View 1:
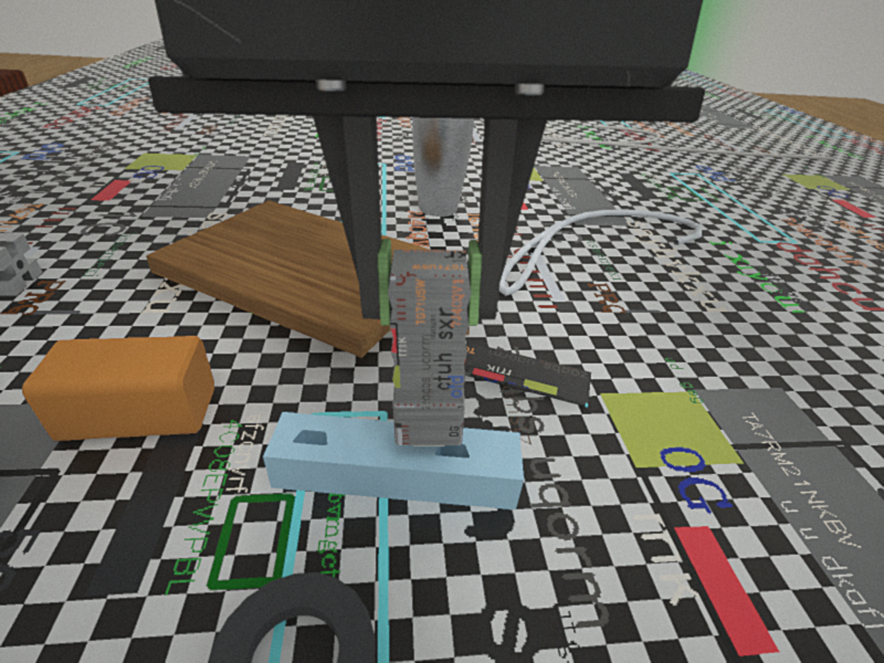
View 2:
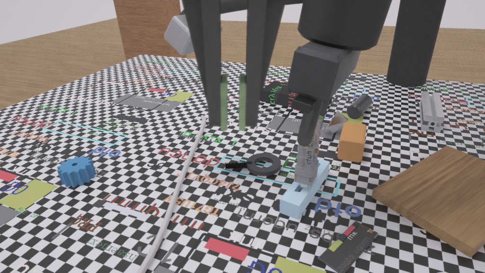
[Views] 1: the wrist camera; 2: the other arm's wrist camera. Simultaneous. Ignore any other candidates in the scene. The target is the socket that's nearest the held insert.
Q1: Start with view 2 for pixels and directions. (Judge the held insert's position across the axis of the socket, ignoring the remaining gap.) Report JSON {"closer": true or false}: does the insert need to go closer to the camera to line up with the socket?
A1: {"closer": true}
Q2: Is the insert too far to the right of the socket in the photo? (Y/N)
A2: Y
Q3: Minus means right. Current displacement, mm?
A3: -4.8 mm
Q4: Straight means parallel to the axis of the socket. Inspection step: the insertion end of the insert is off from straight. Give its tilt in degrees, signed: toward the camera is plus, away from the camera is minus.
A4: 2°
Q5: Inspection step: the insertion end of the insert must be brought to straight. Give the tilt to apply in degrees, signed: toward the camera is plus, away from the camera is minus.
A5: -2°
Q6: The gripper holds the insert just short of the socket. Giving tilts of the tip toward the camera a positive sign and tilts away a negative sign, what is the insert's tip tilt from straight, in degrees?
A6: +2°
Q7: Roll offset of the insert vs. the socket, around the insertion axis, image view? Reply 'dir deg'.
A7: ccw 4
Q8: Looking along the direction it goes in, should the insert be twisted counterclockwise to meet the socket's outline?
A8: No.
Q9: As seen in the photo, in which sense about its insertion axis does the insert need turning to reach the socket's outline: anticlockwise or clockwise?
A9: clockwise
